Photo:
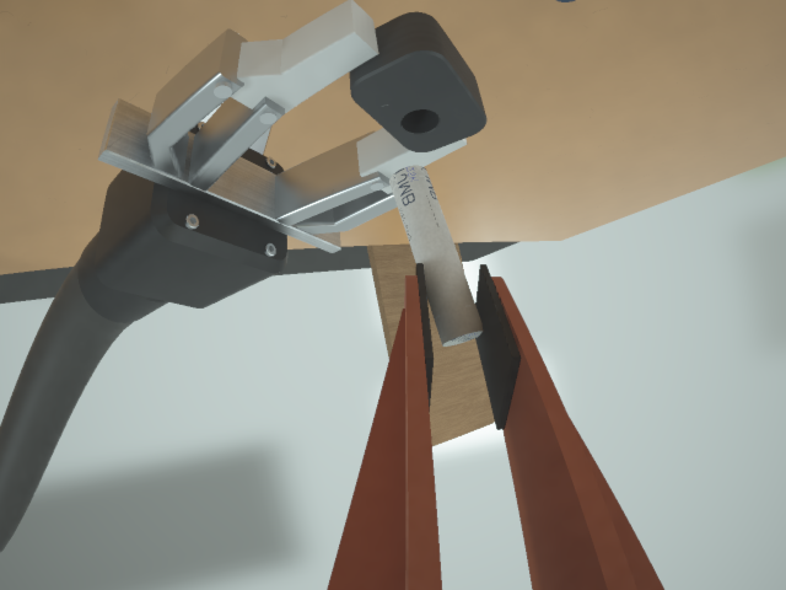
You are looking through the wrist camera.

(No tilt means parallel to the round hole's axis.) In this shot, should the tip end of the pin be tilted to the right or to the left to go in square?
It should be tilted to the right.

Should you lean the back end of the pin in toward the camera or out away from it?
toward

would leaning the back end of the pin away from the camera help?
no

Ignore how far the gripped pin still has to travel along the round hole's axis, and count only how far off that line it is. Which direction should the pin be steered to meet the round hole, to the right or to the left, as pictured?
It should be steered to the right.

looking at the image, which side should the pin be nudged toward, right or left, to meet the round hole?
right
